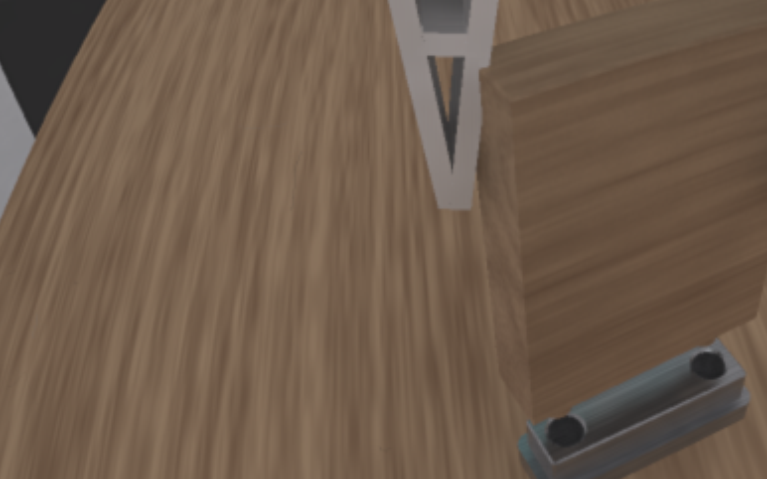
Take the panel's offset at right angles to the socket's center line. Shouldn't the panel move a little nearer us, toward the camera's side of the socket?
Yes

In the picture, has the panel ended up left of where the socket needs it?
Yes

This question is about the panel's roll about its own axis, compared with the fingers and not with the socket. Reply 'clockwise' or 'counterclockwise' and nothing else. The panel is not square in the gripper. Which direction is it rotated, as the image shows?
counterclockwise

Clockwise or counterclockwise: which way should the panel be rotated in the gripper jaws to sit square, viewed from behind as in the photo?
Clockwise

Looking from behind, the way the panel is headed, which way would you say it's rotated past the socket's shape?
Counterclockwise.

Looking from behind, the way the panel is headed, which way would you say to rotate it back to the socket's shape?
Clockwise.
